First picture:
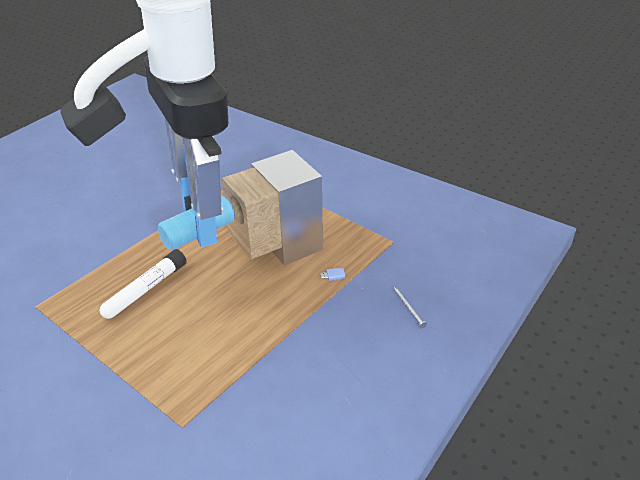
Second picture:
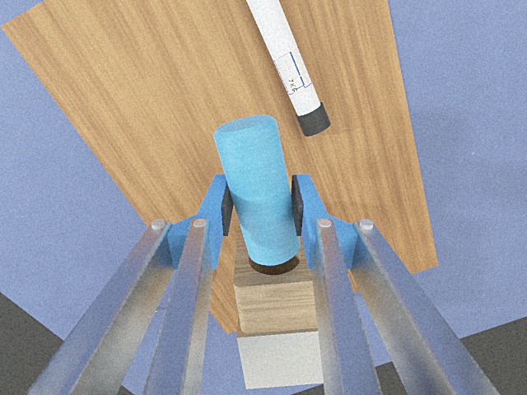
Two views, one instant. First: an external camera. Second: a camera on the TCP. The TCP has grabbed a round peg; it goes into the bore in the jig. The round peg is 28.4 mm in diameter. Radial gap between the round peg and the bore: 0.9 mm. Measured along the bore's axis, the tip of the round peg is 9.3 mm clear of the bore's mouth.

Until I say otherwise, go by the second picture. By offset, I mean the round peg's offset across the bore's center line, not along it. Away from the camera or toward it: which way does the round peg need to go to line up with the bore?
away

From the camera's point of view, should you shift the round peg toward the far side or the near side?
The far side

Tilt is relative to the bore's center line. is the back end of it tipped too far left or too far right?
left

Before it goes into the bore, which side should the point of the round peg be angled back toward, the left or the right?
It should be angled back toward the left.
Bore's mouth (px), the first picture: [237, 210]
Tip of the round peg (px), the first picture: [227, 208]
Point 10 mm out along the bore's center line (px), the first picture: [228, 213]
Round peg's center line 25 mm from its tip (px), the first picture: [206, 218]
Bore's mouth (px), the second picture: [274, 256]
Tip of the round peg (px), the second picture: [274, 249]
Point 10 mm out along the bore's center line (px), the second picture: [273, 242]
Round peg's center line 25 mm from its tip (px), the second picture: [265, 210]
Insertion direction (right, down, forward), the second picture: [0.08, 0.90, 0.44]
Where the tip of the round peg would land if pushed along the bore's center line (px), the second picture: [275, 263]
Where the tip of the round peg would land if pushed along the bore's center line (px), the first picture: [236, 205]
